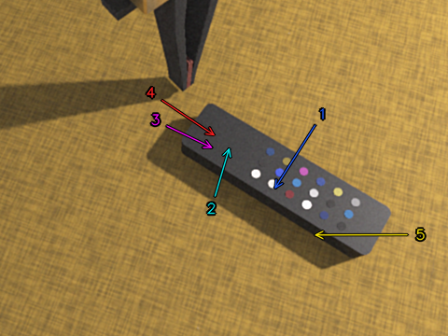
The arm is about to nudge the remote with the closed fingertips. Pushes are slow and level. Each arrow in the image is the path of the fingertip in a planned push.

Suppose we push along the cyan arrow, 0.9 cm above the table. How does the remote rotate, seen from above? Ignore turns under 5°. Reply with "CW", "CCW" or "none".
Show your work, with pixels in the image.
The push goes from (215, 196) to (229, 149).
In the image, it goes mostly up.
The center of mass is at (280, 179).
The push's line passes left of the center of mass.
Pushing up, left of the center of mass, turns it clockwise.
Answer: CW
